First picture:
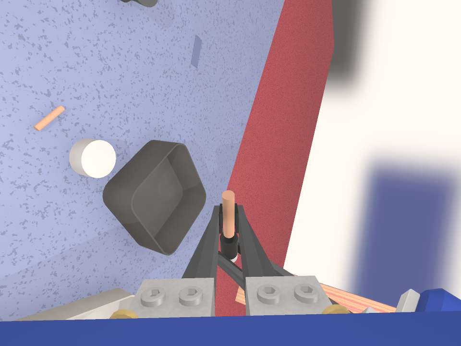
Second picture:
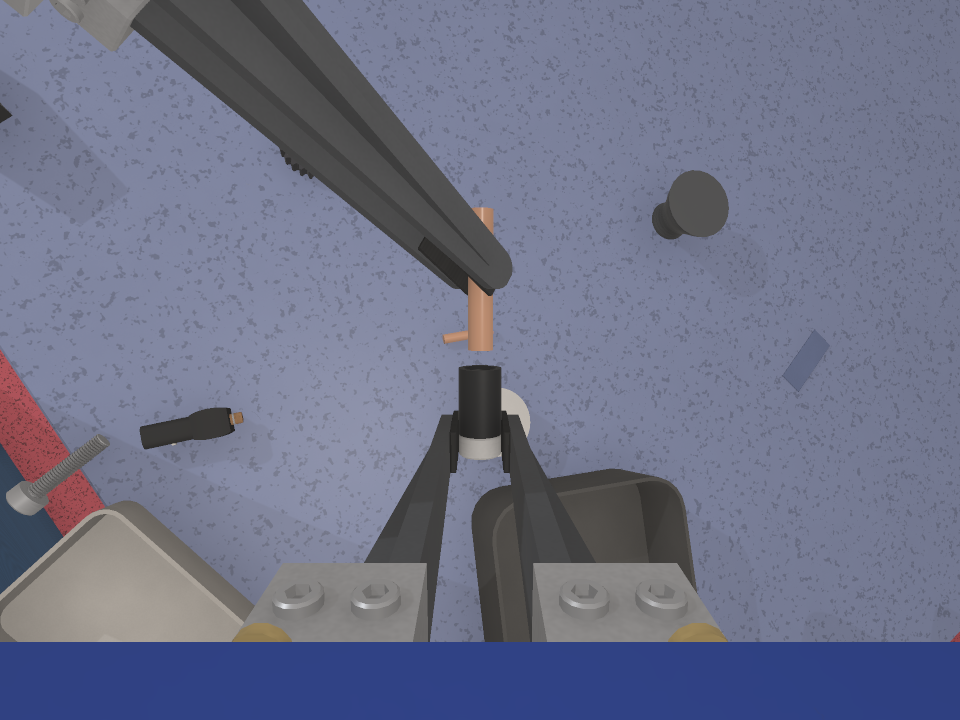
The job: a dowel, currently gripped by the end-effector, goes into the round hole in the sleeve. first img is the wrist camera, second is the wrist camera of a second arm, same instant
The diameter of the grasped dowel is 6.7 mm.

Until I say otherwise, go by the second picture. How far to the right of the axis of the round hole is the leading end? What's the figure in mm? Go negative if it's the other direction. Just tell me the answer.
0.1

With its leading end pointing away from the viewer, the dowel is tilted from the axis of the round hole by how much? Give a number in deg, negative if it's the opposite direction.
0
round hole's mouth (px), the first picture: (228, 237)
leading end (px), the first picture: (229, 233)
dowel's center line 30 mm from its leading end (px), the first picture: (228, 203)
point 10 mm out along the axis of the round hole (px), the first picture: (228, 228)
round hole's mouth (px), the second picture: (480, 367)
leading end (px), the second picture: (480, 349)
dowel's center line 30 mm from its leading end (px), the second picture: (480, 236)
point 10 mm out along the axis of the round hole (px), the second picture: (480, 330)
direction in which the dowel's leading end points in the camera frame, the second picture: [0.00, 0.99, 0.12]
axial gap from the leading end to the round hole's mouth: 4.9 mm
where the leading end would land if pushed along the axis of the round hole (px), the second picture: (480, 367)
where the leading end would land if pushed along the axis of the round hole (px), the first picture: (229, 237)

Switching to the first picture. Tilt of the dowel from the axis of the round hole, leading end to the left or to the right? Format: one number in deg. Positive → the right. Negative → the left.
0
